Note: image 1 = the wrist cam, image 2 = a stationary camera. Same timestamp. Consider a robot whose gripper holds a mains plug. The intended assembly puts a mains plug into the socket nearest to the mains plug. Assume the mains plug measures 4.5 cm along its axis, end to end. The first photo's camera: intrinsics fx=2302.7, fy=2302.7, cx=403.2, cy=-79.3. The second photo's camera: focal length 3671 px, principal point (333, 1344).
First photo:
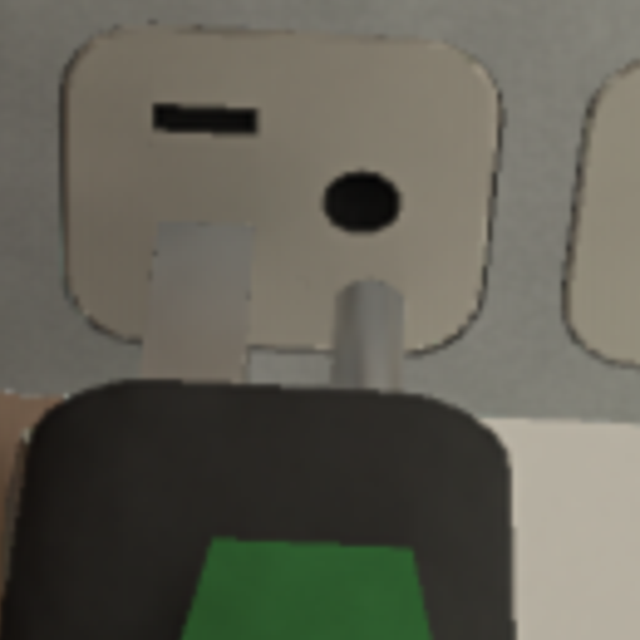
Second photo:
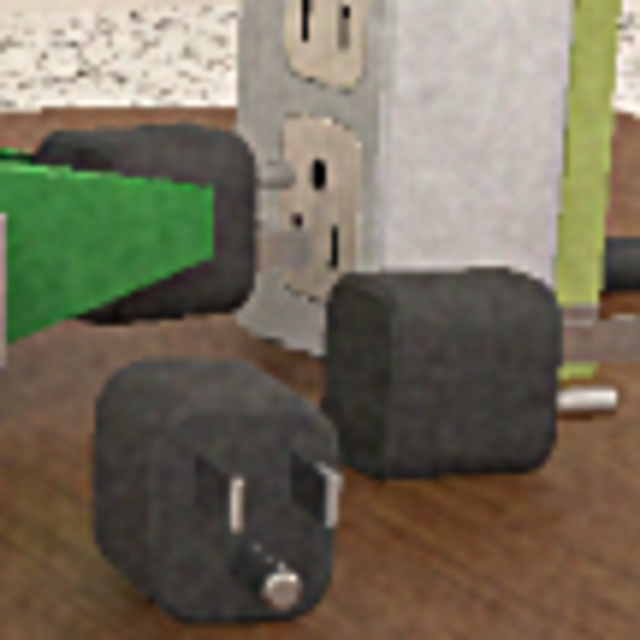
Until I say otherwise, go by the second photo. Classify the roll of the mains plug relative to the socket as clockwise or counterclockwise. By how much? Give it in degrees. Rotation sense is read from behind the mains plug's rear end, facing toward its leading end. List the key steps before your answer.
Across its leading end, its midline runs from (284, 260) to (288, 160)
Matched to the socket, that would run from (284, 260) to (288, 160)
So it's rolled about 0°
Answer: 0°

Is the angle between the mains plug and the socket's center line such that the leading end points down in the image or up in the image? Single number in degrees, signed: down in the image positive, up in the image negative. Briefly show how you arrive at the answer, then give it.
Leading end at (286, 210)
10 mm back along its center line: (241, 214)
If it were straight, that would be at (235, 212)
The difference has a component of 2.3 px down in the image
At about 6.24 px/mm, that's 2.3 / 6.24 = 0.4 mm
Its rear end leans asin(0.4 / 10) = 2° that way, so its leading end points up in the image
Answer: -2

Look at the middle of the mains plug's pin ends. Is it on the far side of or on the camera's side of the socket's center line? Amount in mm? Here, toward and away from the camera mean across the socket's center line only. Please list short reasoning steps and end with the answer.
The second photo: leading end at (286, 210), socket at (317, 211)
The first photo: leading end at (282, 292), socket at (277, 198)
Let g be the gap along the axis, d the offset away from the second photo's camera, and s the offset downward in the second photo
s ≈ -0.3 mm
In the second photo it looks 5.1 mm out along the axis: 0.87 g + 0.5 d = 5.1
In the first photo it looks 6.2 mm out along the axis: 0.6 g - 0.78 d + 0.15 s = 6.2
Solving: g = 7.3 mm, d = -2.4 mm
Answer: 2.4 mm to the camera's side

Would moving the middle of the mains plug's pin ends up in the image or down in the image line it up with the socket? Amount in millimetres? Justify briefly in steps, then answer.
Leading end at (286, 210), socket at (317, 211)
Gap along the axis ≈ 7.3 mm
Pushed straight in, it lands at (324, 208)
Its miss has a component of 2.1 px up in the image
Scale that way ≈ 6.14 px/mm
Offset = 2.1 / 6.14 = 0.3 mm
Answer: 0.3 mm down

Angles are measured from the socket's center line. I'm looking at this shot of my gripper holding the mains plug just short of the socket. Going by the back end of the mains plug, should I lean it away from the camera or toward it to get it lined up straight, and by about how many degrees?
Away from the camera, 11°
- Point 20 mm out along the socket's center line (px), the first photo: (263, 394)
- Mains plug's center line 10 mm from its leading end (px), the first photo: (274, 415)
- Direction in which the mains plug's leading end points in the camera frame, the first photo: [0.01, -0.66, 0.75]
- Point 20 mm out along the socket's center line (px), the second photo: (214, 215)
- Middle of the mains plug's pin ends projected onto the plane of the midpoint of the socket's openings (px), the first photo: (286, 225)
